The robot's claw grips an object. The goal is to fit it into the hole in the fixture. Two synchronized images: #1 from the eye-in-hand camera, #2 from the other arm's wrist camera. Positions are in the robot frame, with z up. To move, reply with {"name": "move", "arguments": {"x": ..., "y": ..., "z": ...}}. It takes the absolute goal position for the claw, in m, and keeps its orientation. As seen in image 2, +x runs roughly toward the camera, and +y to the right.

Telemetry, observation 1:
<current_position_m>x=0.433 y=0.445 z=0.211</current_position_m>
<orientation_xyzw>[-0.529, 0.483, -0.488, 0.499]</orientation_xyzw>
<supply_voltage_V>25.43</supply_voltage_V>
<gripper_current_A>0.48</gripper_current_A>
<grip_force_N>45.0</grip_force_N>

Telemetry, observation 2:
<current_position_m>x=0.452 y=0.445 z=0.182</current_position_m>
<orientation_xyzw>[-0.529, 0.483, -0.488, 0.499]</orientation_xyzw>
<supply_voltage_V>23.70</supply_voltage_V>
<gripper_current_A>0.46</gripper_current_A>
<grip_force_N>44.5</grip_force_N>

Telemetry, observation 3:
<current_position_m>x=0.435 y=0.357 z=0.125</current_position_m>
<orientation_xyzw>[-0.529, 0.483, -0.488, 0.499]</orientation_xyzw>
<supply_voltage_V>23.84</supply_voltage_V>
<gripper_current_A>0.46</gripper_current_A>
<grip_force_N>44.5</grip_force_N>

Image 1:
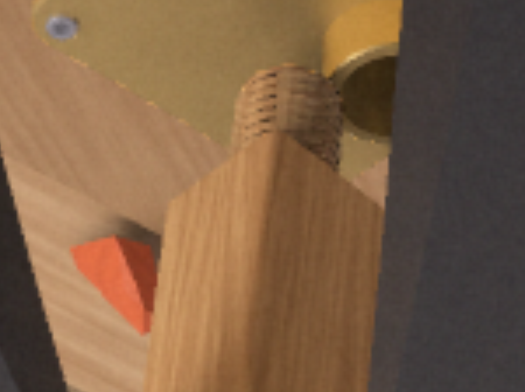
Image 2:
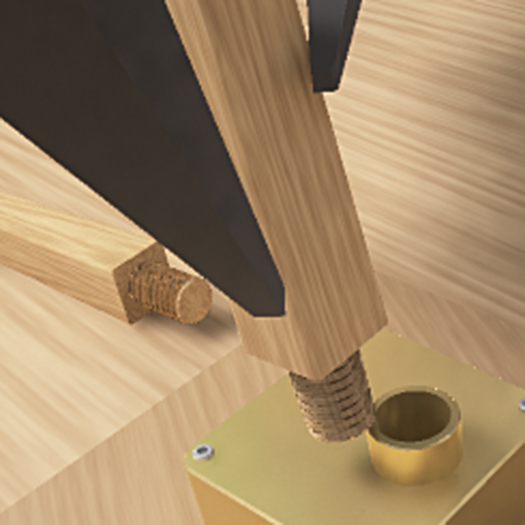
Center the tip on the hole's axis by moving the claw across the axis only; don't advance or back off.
{"name": "move", "arguments": {"x": 0.434, "y": 0.373, "z": 0.125}}
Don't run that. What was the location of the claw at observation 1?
x=0.433 y=0.445 z=0.211
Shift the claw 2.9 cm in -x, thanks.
{"name": "move", "arguments": {"x": 0.406, "y": 0.357, "z": 0.125}}
